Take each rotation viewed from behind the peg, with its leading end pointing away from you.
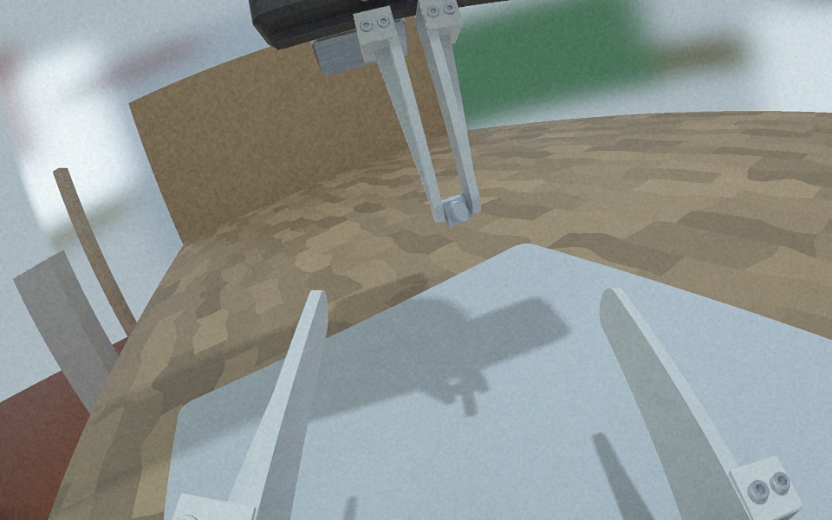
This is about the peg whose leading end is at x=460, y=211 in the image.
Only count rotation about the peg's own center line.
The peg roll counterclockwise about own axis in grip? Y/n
No
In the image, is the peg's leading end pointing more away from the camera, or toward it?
Toward
